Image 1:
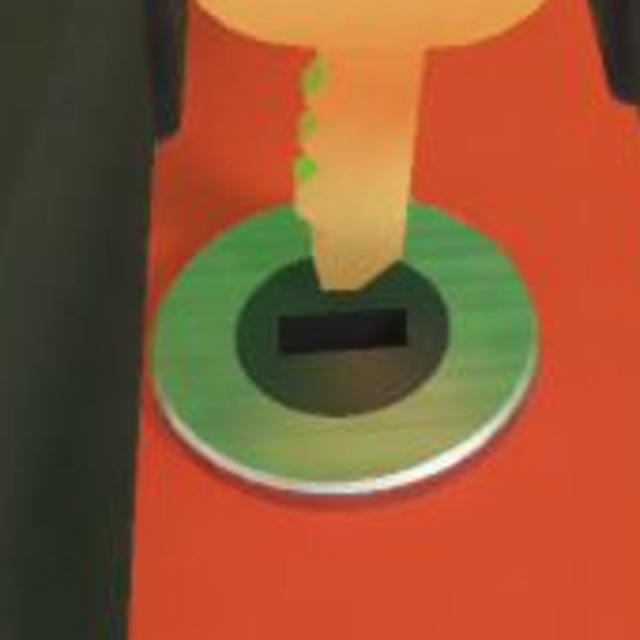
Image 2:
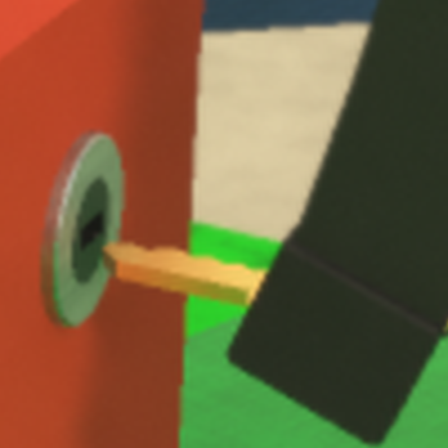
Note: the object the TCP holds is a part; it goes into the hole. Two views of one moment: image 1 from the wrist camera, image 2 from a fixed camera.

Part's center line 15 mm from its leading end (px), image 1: [356, 97]
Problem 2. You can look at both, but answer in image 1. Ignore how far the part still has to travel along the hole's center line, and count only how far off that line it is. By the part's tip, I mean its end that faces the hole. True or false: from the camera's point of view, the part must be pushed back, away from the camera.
False
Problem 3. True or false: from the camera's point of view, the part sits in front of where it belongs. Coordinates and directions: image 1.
False
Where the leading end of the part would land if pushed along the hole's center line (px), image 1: [341, 299]
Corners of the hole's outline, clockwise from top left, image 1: [277, 317], [405, 308], [408, 347], [278, 356]
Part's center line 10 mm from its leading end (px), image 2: [182, 271]
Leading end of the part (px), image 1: [339, 275]
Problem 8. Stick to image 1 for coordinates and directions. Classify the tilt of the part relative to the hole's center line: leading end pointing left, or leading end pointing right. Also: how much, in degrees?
7° left
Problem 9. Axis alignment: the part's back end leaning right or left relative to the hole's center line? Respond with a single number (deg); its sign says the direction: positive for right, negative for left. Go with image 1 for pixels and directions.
7
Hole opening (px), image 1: [342, 332]
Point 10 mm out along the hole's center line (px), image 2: [171, 245]
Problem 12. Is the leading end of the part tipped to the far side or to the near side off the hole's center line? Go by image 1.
Far side
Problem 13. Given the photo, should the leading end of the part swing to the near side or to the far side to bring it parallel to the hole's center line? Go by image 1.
Near side
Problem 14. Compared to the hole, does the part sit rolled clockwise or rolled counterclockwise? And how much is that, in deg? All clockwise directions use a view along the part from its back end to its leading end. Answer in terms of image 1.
1° counterclockwise
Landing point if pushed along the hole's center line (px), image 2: [90, 251]
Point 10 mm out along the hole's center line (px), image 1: [331, 214]
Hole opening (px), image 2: [91, 230]
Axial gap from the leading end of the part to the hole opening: 2.1 mm
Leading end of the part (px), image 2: [106, 254]
